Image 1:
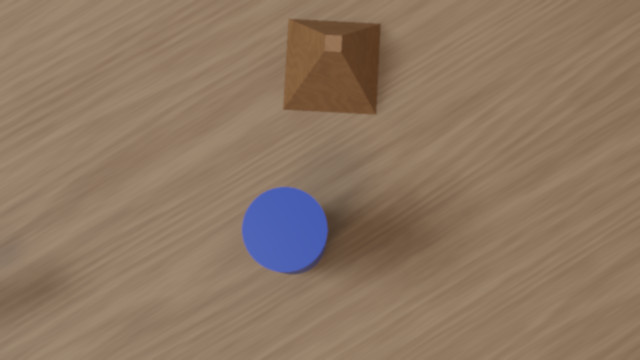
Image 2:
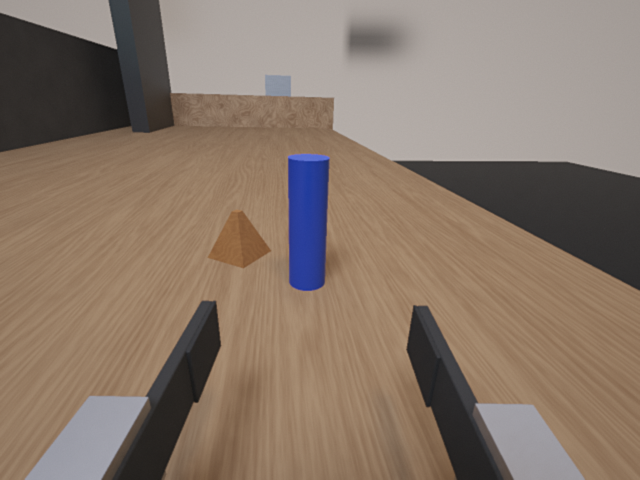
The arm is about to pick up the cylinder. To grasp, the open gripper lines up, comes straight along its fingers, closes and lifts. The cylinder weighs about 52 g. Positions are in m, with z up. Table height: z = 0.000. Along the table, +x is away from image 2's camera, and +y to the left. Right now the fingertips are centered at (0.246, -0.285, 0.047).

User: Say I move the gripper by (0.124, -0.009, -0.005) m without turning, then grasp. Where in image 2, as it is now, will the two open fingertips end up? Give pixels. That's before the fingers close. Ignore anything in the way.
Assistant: (277, 226) and (379, 228)

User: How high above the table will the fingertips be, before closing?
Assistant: 0.043 m

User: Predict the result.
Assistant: It's held firmly, and lifts cleanly.

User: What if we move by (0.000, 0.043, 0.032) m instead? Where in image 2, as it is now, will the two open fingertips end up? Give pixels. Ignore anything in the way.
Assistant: (91, 246) and (303, 251)

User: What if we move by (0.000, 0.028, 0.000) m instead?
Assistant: (149, 322) and (340, 326)

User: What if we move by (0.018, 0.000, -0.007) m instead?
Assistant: (231, 311) and (397, 315)

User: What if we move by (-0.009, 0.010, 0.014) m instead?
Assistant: (180, 307) and (392, 311)

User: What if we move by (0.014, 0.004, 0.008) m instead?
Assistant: (216, 287) and (394, 291)

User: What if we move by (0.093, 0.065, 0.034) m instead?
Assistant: (150, 182) and (274, 185)
